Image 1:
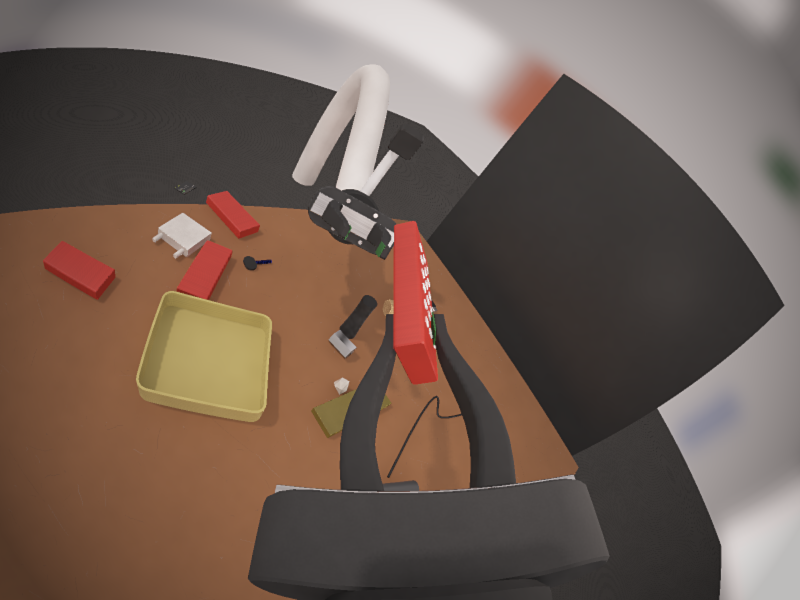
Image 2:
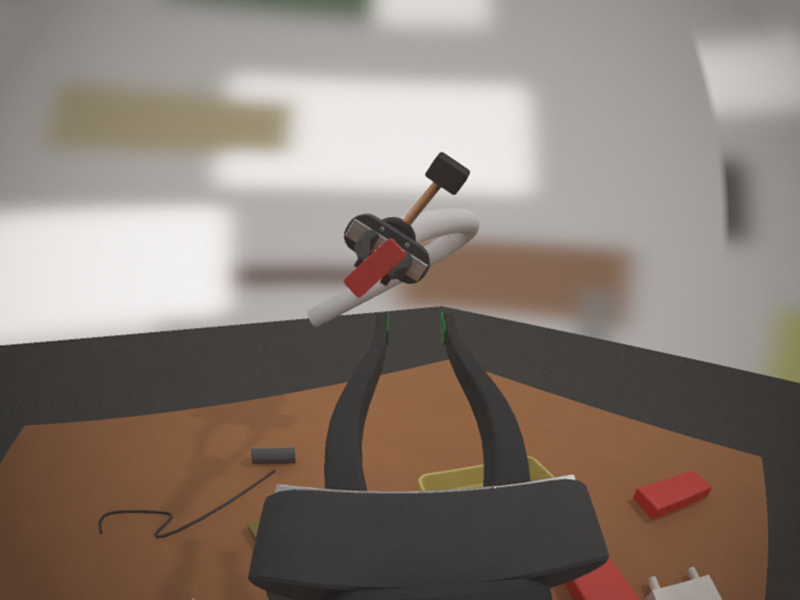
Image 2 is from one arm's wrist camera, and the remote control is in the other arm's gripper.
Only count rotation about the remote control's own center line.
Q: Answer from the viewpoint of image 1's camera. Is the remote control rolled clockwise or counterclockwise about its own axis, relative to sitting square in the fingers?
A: Counterclockwise
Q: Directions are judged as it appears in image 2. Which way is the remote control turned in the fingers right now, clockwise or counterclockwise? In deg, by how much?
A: Clockwise, 15°
